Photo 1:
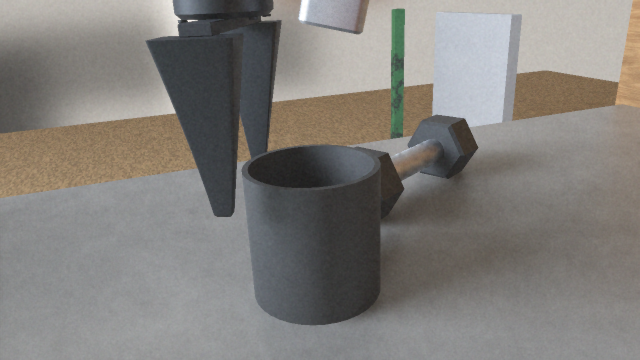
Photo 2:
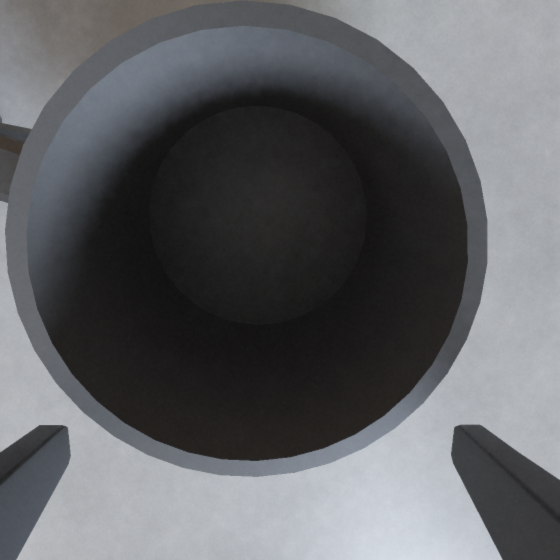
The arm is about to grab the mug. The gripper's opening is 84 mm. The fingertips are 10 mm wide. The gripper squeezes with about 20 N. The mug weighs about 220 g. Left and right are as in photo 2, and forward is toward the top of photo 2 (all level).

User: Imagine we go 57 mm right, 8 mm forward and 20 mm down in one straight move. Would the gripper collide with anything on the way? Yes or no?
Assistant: Yes
